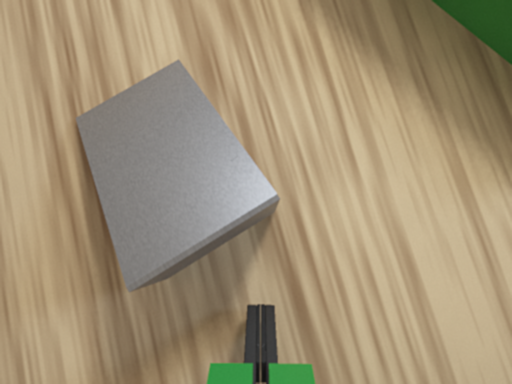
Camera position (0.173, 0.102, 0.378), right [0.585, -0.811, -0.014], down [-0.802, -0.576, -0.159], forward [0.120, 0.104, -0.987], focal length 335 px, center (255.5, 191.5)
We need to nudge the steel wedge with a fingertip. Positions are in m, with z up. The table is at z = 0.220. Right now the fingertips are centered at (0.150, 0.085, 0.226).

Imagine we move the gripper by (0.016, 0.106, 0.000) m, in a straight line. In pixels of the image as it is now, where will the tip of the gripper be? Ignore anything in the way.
(98, 146)

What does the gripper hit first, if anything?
The steel wedge

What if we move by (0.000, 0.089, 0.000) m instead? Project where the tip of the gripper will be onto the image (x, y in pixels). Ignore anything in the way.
(104, 195)
